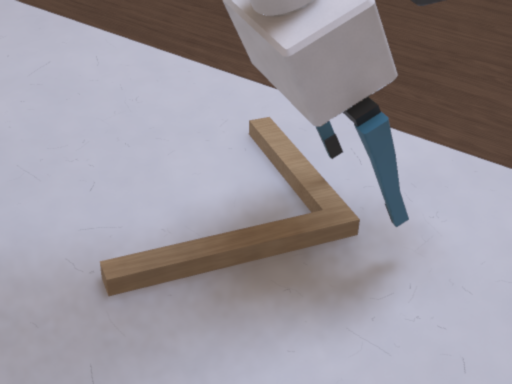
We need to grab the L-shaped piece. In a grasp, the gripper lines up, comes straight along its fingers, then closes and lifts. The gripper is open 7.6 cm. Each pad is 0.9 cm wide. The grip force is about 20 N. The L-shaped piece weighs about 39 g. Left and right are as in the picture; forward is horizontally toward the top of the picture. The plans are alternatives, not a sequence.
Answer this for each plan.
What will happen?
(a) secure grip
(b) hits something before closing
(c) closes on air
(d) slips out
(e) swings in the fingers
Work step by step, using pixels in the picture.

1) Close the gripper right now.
Open fingertips: (337, 156) and (398, 218)
Their height above the table: 3.2 cm
Way in: clear.
Between the pads: nothing. They close 4.1 cm to the side of it.
Answer: c

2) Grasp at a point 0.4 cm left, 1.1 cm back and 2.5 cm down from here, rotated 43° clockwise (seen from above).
Open fingertips: (341, 262) and (370, 196)
Their height above the table: 0.7 cm
Way in: clear.
The fingers overlap it by 0.9 cm from their tips.
They meet a corner or a slope.
That's too steep for friction to hold.
Answer: d
